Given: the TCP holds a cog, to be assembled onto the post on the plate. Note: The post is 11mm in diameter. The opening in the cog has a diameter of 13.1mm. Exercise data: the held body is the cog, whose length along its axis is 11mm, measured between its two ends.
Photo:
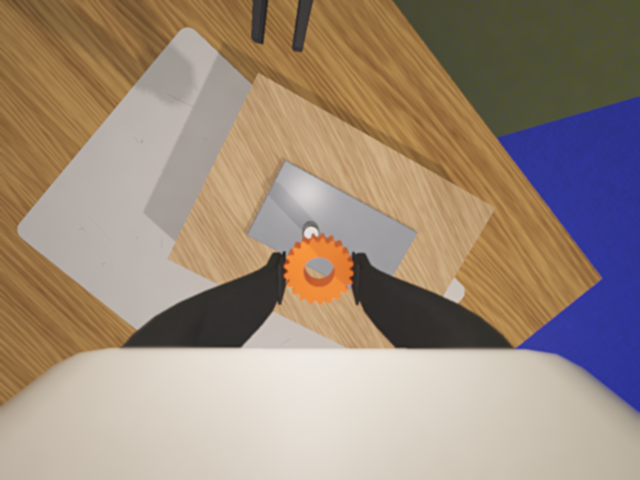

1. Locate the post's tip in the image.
[311, 233]
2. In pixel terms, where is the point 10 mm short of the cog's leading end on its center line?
[319, 271]
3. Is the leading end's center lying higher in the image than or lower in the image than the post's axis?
lower
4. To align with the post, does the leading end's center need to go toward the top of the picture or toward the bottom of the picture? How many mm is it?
7 mm up
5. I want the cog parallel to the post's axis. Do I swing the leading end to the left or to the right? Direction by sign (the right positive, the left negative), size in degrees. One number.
-2
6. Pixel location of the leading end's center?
[319, 264]
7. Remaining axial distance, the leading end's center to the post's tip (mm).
Can't tell exactly when looking along the axis: probably 44 to 65 mm. A look from the side would settle it.
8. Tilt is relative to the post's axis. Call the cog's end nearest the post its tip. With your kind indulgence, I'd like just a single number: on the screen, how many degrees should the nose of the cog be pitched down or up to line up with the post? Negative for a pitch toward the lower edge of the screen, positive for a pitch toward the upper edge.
-5°
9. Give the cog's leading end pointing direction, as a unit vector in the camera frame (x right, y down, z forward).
[0.00, -0.23, 0.97]
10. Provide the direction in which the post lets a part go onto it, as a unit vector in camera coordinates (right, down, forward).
[-0.04, -0.14, 0.99]
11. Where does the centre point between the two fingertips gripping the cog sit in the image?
[318, 268]
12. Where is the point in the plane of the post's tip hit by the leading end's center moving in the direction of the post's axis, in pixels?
[315, 246]
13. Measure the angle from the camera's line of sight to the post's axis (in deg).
7
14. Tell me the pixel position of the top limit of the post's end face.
[311, 227]
